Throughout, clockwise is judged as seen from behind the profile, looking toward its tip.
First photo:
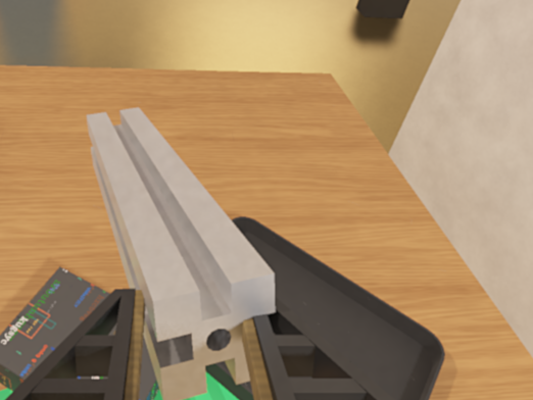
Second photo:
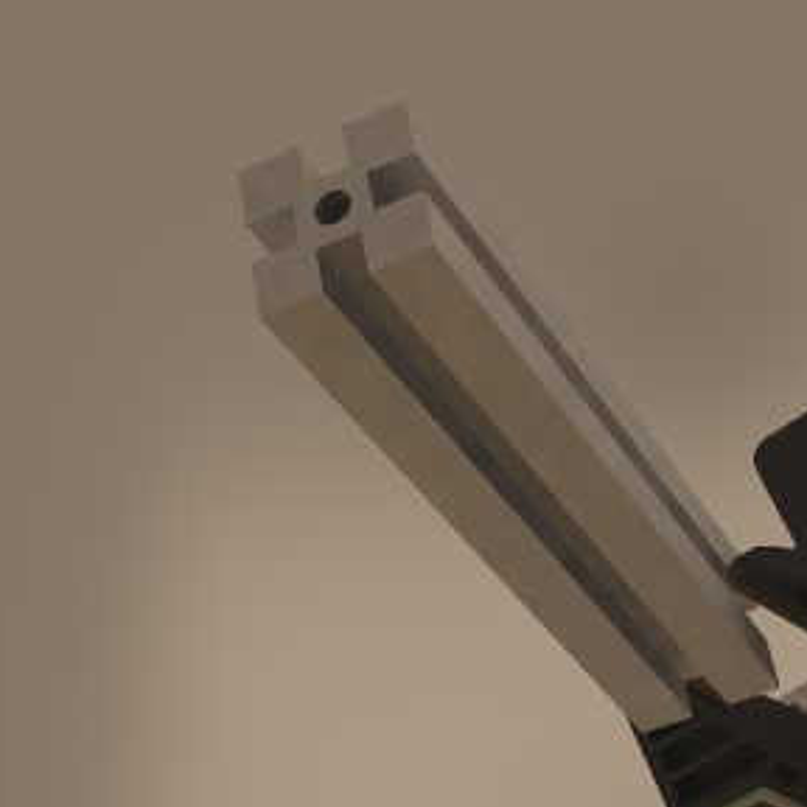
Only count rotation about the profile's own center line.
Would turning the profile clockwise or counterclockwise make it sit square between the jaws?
Clockwise
